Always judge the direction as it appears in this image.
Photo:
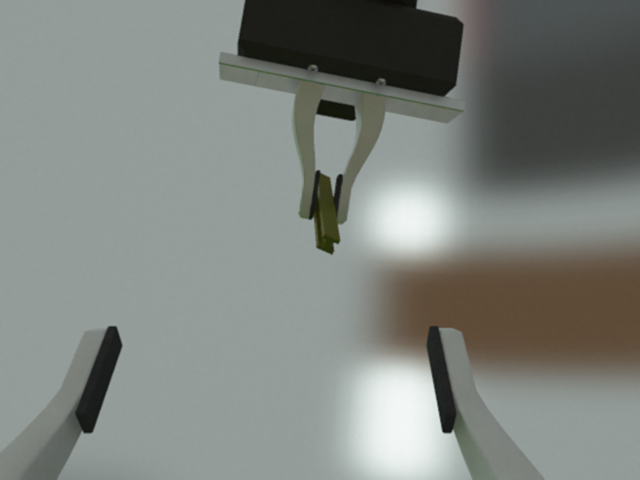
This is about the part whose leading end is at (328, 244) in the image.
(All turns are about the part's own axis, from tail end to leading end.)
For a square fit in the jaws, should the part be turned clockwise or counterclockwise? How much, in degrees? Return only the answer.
Counterclockwise, 16 degrees

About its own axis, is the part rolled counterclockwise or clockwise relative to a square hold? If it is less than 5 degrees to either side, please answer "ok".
Clockwise
